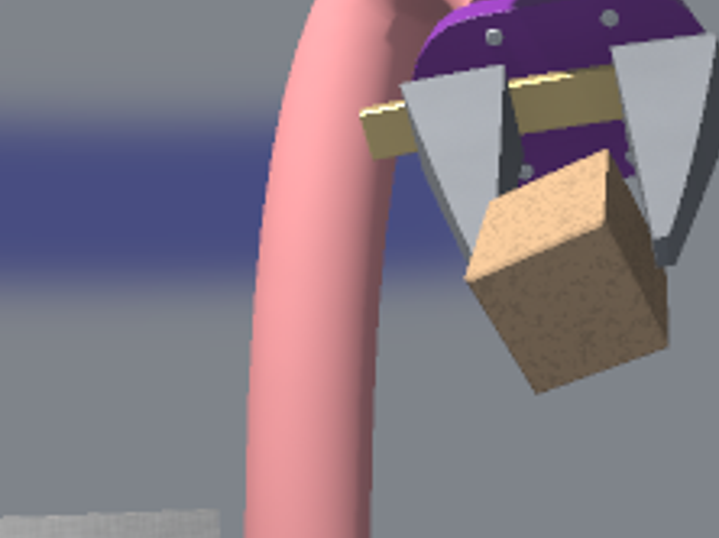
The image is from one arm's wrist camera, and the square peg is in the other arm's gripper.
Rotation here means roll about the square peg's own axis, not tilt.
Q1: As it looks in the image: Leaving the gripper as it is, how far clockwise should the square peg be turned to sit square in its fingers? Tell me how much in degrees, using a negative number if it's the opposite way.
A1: 18
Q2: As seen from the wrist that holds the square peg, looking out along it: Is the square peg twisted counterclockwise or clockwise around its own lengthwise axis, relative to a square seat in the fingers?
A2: Clockwise
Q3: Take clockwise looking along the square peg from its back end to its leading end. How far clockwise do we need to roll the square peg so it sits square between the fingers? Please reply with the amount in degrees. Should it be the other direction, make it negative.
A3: -18
